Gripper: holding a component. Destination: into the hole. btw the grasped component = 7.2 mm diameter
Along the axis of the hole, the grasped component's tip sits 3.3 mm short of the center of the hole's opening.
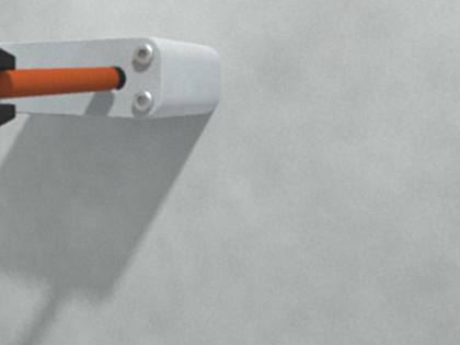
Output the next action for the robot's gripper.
Swing the component's back end 3° up in the image and 5° closer to the camera, pivoting on its tip. Then slide it straight in.
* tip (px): (108, 78)
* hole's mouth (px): (114, 78)
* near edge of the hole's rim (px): (125, 79)
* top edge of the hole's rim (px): (114, 66)
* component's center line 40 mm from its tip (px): (15, 83)
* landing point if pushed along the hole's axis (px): (114, 78)
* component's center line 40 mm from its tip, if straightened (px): (26, 76)
